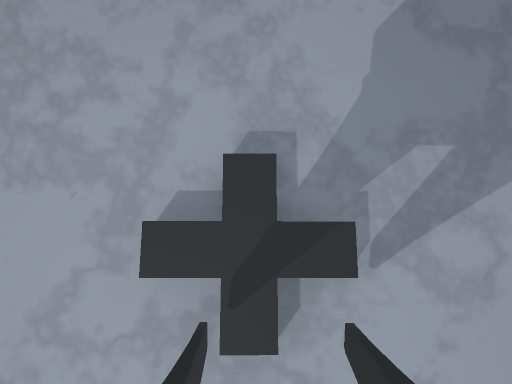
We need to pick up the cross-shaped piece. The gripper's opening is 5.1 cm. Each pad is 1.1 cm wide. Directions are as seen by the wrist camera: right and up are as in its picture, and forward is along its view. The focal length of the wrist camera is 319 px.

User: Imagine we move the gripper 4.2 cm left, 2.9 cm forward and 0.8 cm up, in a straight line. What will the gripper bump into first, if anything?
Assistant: The cross-shaped piece

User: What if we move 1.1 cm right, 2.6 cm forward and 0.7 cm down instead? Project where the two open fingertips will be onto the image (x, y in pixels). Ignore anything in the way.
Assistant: [241, 324] and [353, 324]

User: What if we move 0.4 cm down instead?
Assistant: [207, 346] and [344, 347]

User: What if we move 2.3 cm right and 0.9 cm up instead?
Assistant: [268, 310] and [405, 311]

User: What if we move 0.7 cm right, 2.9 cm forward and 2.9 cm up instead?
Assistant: [232, 243] and [342, 244]

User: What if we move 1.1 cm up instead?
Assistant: [207, 306] and [344, 307]
